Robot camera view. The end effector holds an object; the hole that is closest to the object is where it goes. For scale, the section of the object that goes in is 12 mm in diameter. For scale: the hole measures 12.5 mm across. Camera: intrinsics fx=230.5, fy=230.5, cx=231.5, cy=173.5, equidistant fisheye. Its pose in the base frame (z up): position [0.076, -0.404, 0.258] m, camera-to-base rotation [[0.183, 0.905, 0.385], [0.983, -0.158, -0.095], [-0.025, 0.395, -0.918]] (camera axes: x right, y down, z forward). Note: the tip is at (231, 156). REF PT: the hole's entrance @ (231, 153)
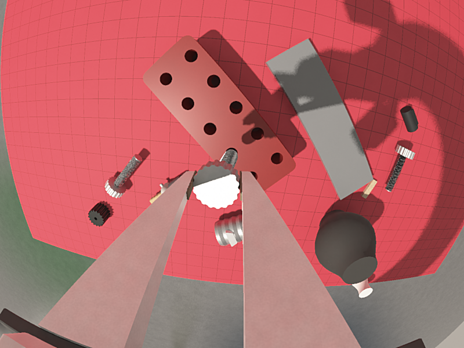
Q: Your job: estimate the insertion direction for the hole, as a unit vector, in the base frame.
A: [0.00, 0.00, -1.00]
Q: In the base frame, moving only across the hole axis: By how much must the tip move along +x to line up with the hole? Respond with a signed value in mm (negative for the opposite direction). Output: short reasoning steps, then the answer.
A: Move right ≈ 0.1 mm, along [0.26, 0.96, 0.00]
Move to the far side ≈ 7.8 mm, along [0.96, -0.26, 0.00]
x: 0.1 × 0.26 + 7.8 × 0.96 = 7.5 mm
Final answer: 7.5
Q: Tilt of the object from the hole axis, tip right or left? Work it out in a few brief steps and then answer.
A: Tip at (231, 156)
50 mm back along its center line: (219, 179)
If it were straight, that would be at (229, 181)
The difference has a component of 9.5 px left
At about 1.54 px/mm, that's 9.5 / 1.54 = 6.2 mm
Its tail end leans asin(6.2 / 50) = 7° that way, so its tip points right
Final answer: right
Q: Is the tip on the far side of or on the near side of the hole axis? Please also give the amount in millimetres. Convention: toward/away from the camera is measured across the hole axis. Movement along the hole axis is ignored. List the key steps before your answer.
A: Tip at (231, 156), hole at (231, 153)
Gap along the axis ≈ 30.0 mm
Pushed straight in, it lands at (232, 146)
Its miss has a component of 7.6 px to the near side
Scale that way ≈ 0.98 px/mm
Offset = 7.6 / 0.98 = 7.8 mm
Final answer: 7.8 mm to the near side
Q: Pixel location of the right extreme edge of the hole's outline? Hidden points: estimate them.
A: (237, 154)
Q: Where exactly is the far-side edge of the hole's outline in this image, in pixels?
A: (231, 159)
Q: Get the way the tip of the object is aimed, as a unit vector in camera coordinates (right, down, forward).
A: [0.15, -0.37, 0.92]
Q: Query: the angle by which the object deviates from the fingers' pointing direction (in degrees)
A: 8
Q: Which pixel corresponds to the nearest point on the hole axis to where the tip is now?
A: (230, 164)
